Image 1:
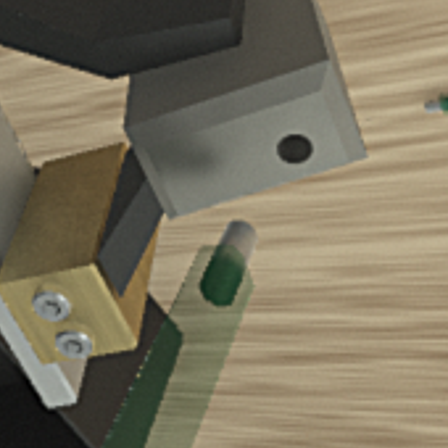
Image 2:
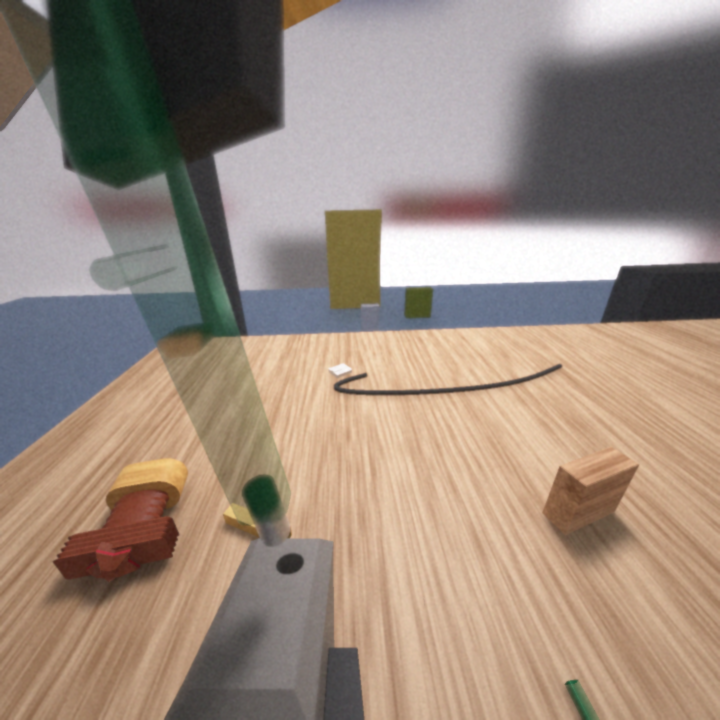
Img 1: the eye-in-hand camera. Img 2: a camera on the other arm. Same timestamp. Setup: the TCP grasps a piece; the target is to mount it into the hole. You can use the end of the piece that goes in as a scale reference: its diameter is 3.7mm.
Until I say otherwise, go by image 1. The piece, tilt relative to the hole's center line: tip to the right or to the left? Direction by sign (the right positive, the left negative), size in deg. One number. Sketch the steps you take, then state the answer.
Tip at (241, 233)
20 mm back along its center line: (170, 394)
If it were straight, that would be at (255, 411)
The difference has a component of 82.9 px to the left
At about 11.66 px/mm, that's 82.9 / 11.66 = 7.1 mm
Its tail end leans asin(7.1 / 20) = 21° that way, so its tip points to the right
Final answer: 21
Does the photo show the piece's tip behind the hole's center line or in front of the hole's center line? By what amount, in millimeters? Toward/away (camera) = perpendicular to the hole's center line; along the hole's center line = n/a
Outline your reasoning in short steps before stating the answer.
Image 1: tip at (241, 233), hole at (294, 149)
Image 2: tip at (276, 532), hole at (290, 563)
Let g be the gap along the axis, d the offset away from image 1's camera, and s the offset to the right in image 1
s ≈ -7.1 mm
In image 1 it looks 7.6 mm out along the axis: 0.62 g + 0.78 d + 0.04 s = 7.6
In image 2 it looks 3.5 mm out along the axis: 0.77 g - 0.29 d + 0.56 s = 3.5
Solving: g = 10.4 mm, d = 1.8 mm
Final answer: 1.8 mm behind
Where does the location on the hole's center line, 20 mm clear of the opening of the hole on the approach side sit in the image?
(319, 286)
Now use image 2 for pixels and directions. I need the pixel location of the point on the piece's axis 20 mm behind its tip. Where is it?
(225, 403)
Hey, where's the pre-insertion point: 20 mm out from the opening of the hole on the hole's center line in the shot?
(286, 438)
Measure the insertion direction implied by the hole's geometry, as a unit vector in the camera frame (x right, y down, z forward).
[0.00, 0.99, 0.12]
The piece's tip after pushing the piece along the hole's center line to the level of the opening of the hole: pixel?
(278, 606)
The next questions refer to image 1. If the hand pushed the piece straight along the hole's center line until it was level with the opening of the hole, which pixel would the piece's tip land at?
(236, 168)
